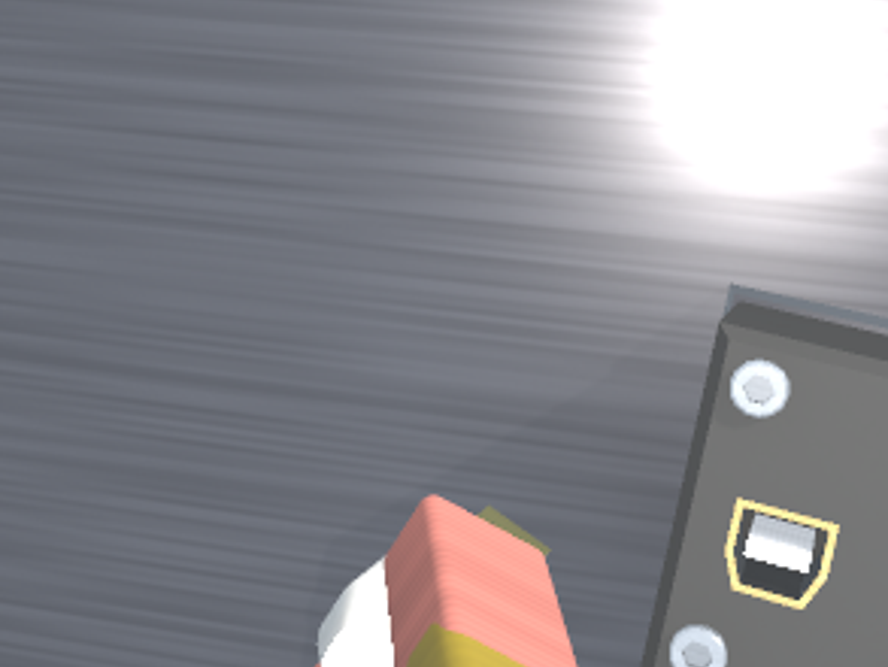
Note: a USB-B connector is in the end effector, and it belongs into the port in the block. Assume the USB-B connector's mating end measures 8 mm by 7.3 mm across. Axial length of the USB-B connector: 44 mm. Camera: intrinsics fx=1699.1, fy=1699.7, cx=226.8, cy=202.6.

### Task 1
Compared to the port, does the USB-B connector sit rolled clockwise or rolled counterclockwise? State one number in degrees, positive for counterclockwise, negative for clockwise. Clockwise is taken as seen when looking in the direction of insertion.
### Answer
-20

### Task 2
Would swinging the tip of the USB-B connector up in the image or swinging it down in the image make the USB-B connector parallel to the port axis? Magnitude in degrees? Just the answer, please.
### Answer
down, 1°

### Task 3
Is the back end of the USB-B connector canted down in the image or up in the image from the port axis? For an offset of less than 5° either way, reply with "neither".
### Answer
neither

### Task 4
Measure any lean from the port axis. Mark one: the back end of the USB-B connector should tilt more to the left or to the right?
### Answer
right

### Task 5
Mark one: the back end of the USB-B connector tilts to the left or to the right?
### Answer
left
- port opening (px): (777, 555)
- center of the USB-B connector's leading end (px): (502, 553)
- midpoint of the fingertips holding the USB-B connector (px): (409, 641)
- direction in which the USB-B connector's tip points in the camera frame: [0.39, -0.05, 0.92]

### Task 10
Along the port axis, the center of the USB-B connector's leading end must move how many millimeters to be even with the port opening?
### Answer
Unclear when looking along the axis: about 0 to 18 mm. A look from the side would settle it.
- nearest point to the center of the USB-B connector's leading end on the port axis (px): (776, 559)
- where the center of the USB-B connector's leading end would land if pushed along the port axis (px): (505, 549)
